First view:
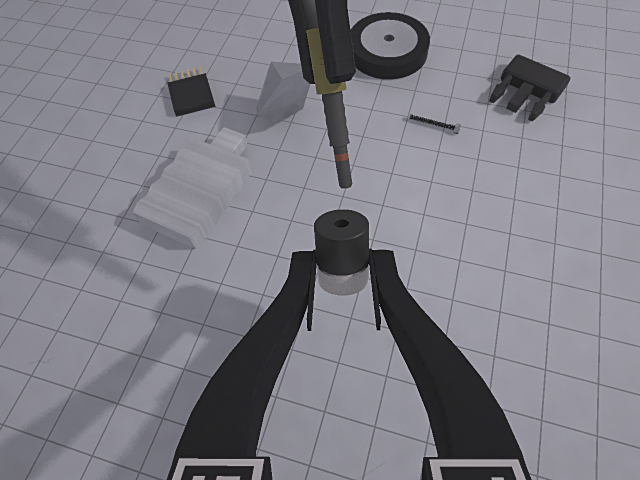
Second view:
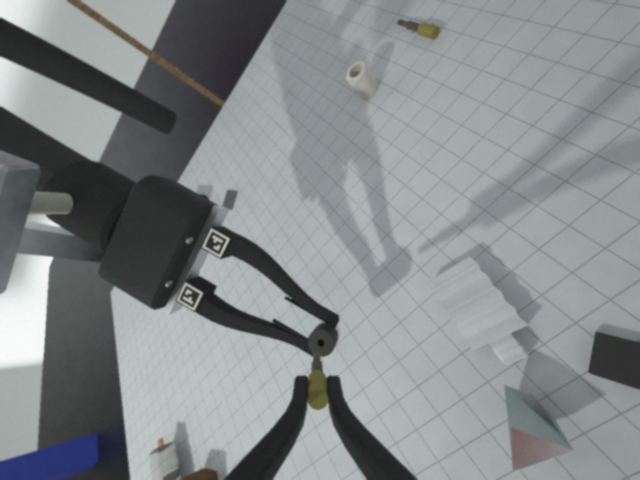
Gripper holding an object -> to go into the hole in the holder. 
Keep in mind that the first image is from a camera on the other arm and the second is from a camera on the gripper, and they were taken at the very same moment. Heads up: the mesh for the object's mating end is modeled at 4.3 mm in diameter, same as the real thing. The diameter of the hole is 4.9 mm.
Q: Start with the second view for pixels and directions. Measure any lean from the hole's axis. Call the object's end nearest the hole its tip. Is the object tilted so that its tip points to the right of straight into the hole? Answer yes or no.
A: no
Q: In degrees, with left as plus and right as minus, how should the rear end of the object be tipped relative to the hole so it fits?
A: +15°
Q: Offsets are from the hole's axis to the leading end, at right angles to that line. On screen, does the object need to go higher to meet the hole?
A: Yes
